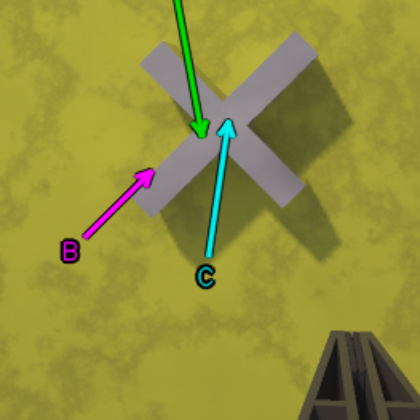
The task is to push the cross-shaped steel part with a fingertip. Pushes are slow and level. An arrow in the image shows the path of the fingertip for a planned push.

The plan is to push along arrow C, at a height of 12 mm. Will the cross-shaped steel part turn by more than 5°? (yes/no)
no
